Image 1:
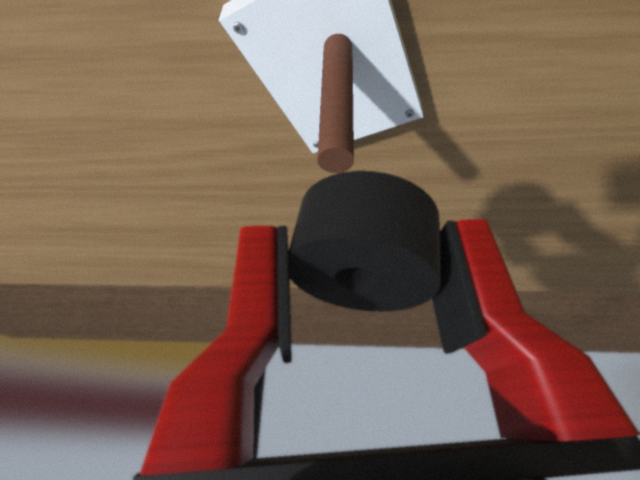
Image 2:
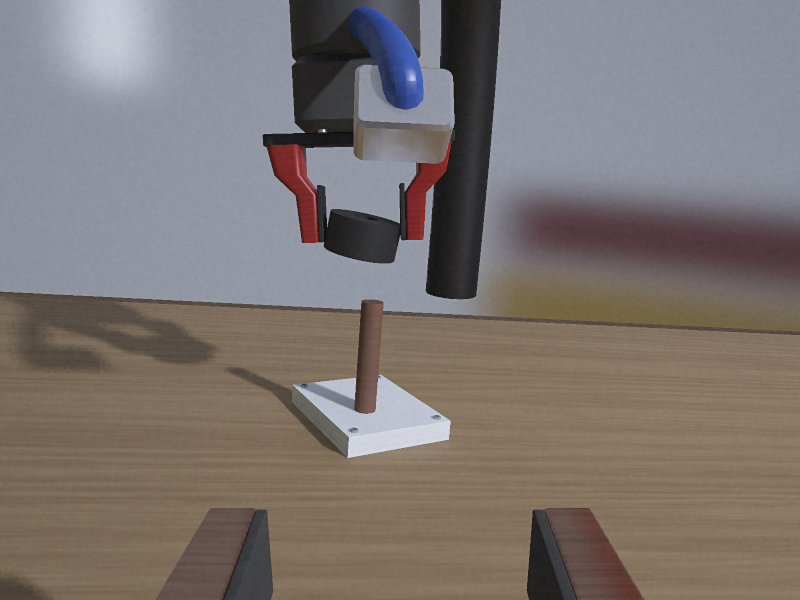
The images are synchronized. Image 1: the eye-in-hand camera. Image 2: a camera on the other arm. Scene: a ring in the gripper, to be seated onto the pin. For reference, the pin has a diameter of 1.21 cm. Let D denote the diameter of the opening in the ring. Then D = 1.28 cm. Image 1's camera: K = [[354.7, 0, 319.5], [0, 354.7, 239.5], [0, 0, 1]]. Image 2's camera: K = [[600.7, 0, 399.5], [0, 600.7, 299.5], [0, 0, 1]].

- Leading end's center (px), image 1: (367, 218)
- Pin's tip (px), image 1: (335, 161)
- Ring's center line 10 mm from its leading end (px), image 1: (363, 249)
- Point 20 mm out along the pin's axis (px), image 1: (334, 211)
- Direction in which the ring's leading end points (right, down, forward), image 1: [0.18, -0.83, 0.54]
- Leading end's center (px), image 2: (359, 253)
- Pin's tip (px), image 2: (372, 301)
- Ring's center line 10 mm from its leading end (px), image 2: (363, 235)
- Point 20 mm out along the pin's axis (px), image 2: (375, 265)
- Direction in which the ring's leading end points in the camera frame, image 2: [-0.22, 0.95, 0.23]
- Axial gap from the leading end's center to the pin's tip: 26.4 mm
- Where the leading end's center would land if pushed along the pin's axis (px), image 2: (355, 303)
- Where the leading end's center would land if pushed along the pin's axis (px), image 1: (365, 148)
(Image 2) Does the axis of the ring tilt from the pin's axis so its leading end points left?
Yes
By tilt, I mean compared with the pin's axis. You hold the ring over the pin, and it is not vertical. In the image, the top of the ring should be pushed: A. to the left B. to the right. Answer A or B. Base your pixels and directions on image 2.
A
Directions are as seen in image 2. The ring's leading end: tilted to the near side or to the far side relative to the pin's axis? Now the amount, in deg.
3° to the far side
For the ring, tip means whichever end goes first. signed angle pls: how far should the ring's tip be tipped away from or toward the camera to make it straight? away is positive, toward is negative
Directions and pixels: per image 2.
-3°
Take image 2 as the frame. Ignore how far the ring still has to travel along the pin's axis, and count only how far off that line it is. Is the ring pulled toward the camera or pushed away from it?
pulled
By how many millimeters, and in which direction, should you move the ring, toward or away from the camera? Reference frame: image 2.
6.4 mm away from the camera
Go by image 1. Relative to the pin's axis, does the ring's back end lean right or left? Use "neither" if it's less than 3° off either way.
Left
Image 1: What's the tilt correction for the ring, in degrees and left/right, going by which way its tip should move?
8° left
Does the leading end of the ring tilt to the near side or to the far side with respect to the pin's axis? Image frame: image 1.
Far side
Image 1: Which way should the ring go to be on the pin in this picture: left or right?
left
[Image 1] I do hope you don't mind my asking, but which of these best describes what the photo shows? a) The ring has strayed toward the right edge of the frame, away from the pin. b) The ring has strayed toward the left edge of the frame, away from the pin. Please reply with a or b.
a
